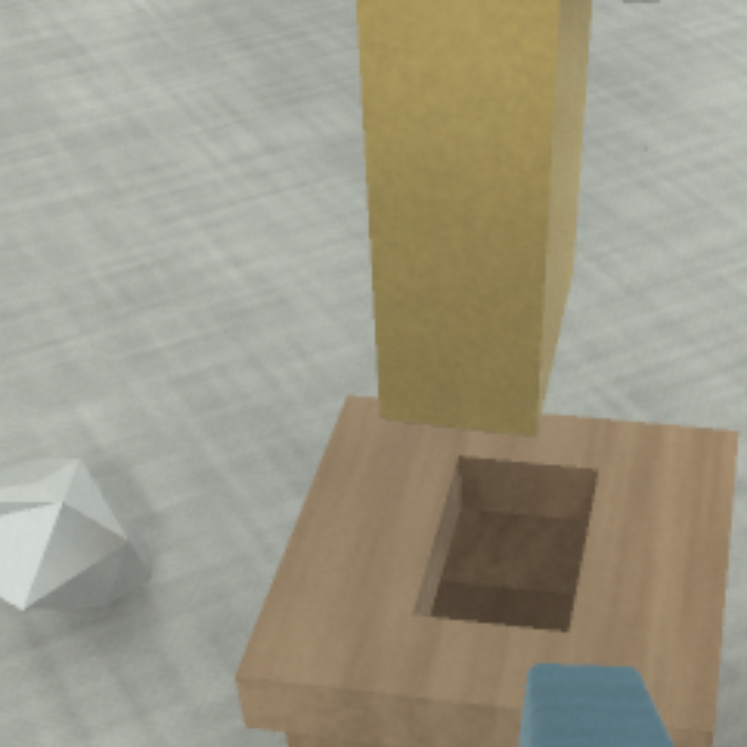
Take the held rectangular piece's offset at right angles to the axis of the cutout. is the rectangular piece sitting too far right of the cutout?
no
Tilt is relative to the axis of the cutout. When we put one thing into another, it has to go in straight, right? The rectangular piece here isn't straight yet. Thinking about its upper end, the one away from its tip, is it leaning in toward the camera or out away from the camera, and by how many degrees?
In toward the camera, 4 degrees.
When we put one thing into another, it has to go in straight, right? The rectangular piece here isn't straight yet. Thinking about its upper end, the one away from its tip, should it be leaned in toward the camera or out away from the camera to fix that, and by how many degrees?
Out away from the camera, 4 degrees.
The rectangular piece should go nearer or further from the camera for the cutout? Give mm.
Further, 4 mm.
